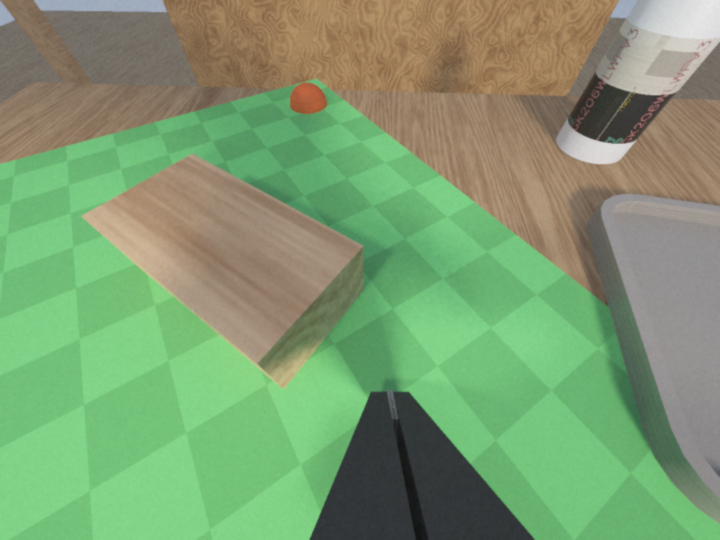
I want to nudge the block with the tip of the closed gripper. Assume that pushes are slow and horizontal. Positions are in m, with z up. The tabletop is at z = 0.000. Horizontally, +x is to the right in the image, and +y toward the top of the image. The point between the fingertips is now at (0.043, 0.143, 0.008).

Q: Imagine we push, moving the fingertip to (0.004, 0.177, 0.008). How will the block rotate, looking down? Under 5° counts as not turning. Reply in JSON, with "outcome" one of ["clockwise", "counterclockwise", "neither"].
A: {"outcome": "neither"}

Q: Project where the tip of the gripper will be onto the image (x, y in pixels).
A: (295, 318)
